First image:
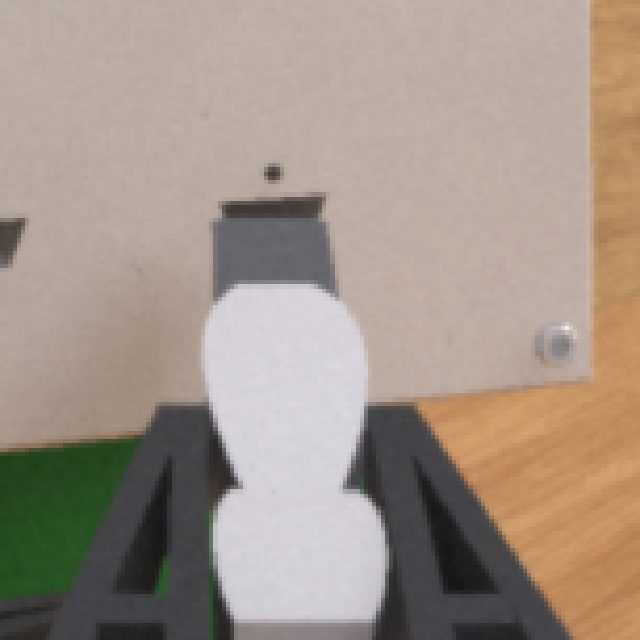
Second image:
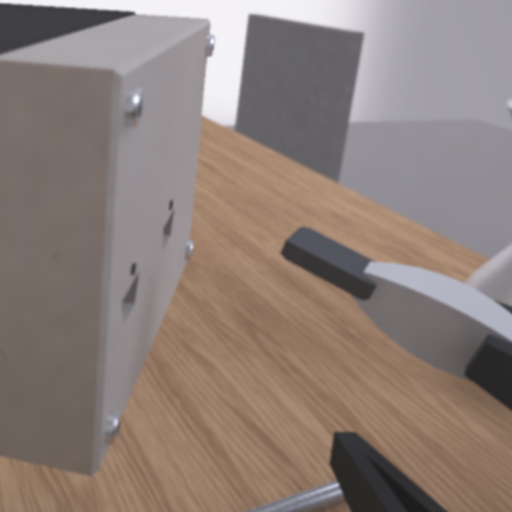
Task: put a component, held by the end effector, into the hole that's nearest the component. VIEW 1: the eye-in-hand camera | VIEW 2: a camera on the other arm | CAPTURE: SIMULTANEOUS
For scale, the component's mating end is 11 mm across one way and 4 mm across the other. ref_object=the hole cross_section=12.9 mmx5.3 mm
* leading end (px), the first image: (268, 233)
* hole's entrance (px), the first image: (273, 221)
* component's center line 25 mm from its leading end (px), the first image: (280, 379)
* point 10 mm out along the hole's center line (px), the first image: (302, 240)
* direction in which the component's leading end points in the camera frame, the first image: [-0.02, -0.34, 0.94]
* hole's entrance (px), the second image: (167, 230)
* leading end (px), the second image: (289, 240)
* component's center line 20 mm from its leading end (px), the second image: (394, 295)
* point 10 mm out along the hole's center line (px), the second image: (217, 237)
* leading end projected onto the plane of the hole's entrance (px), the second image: (162, 223)
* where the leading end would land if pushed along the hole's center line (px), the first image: (205, 190)

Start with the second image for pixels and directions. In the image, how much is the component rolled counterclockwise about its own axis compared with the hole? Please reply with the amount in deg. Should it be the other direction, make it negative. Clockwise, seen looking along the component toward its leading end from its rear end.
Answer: 0

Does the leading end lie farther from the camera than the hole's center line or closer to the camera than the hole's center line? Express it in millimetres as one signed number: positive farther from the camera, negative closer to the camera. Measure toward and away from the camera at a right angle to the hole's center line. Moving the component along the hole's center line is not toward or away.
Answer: -8.7

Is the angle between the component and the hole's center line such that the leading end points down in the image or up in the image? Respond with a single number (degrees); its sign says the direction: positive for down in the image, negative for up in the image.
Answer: -20

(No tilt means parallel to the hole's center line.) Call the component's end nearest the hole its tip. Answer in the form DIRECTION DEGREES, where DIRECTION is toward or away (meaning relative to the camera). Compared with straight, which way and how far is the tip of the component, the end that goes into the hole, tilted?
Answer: away 9

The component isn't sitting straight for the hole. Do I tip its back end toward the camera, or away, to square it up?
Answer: Away

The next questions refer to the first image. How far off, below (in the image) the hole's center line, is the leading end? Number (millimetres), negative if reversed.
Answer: -3.9

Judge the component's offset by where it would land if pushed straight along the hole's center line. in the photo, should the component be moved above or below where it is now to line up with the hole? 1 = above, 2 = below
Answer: 2

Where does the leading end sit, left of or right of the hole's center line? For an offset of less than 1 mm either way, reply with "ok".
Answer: left

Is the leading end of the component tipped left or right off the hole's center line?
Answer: right

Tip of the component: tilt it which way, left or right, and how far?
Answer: 14° to the left
